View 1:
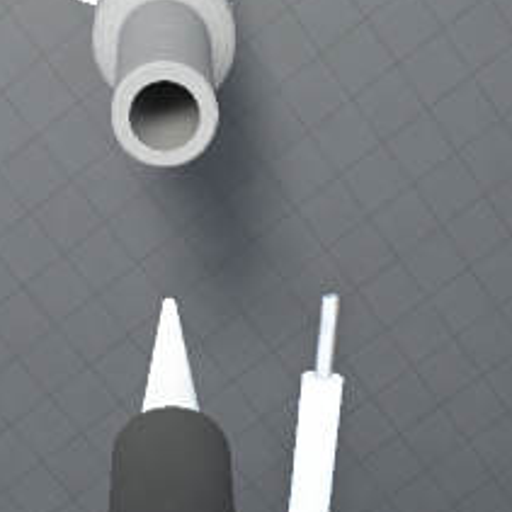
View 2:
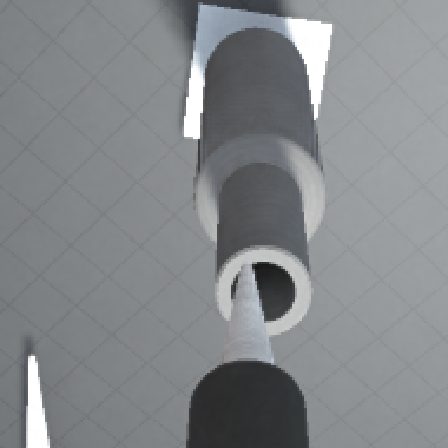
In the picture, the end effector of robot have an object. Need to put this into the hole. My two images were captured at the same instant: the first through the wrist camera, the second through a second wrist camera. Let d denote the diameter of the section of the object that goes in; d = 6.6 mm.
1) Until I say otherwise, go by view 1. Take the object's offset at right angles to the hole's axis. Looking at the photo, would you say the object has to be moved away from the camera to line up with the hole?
No
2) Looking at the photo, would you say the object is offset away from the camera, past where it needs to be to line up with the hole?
Yes
